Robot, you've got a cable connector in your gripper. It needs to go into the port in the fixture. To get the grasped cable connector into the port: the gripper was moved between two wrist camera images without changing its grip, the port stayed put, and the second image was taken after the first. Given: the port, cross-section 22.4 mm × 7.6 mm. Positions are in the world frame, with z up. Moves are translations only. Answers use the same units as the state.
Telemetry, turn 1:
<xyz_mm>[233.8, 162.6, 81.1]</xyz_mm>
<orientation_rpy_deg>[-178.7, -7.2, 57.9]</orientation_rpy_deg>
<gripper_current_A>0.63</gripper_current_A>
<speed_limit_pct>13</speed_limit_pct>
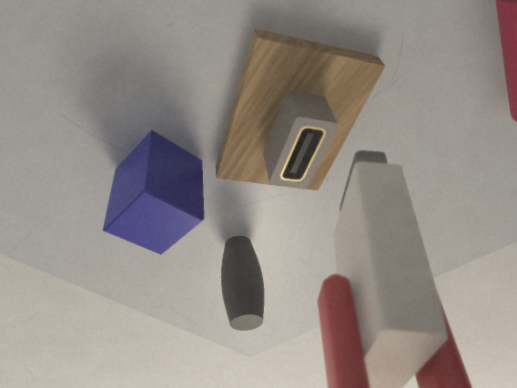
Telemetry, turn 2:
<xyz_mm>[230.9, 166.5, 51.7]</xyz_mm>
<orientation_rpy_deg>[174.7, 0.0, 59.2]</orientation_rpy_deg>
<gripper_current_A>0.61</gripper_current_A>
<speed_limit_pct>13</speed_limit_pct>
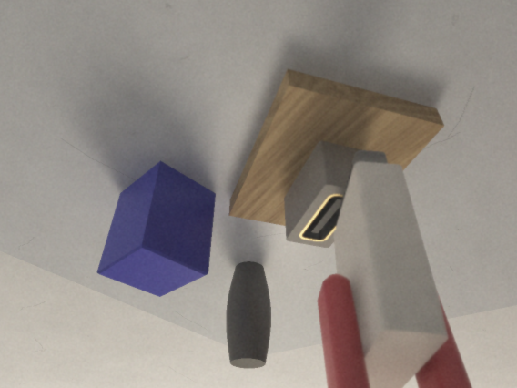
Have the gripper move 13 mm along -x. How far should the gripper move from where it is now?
[-13.0, 0.0, 0.0]

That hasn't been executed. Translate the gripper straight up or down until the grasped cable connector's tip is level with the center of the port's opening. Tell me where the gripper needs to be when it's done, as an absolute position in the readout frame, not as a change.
[230.9, 166.5, 50.5]
